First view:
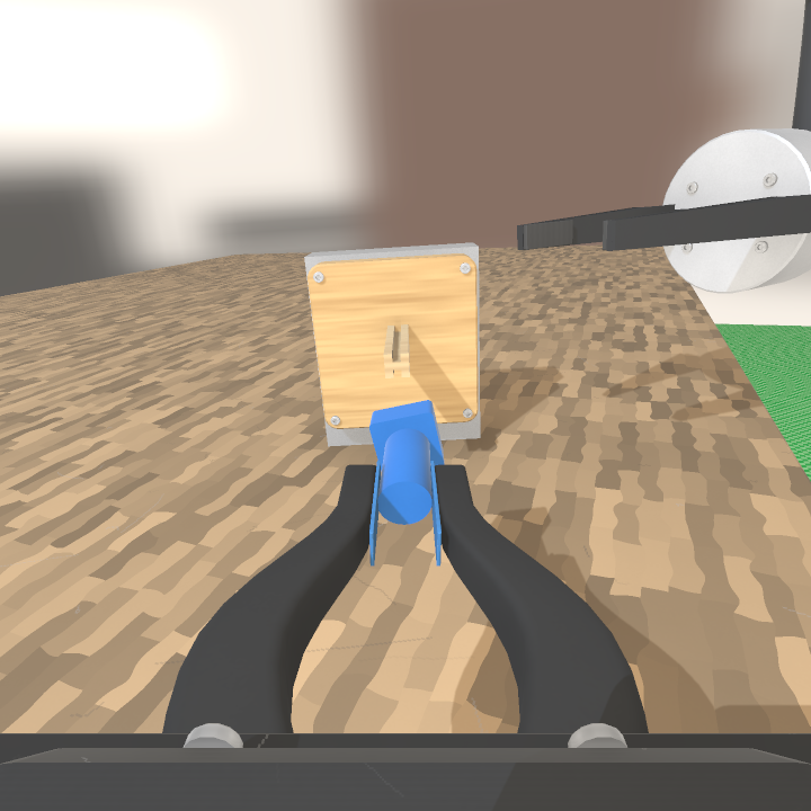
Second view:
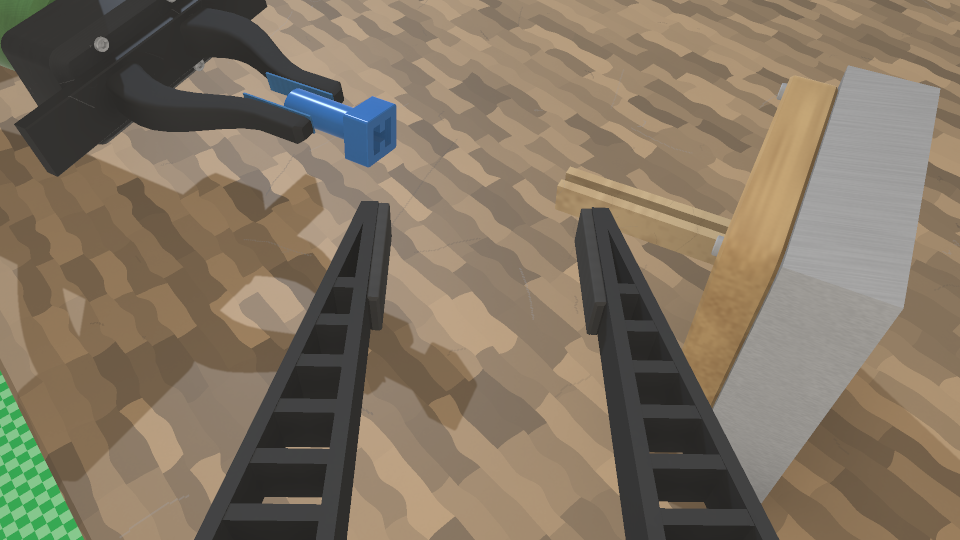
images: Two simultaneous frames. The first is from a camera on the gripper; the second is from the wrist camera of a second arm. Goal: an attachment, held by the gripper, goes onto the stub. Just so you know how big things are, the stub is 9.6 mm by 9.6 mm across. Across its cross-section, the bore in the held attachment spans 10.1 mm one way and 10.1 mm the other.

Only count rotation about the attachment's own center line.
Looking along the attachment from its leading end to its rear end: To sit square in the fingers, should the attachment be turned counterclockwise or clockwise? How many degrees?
counterclockwise, 13°
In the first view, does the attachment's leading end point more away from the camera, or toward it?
away
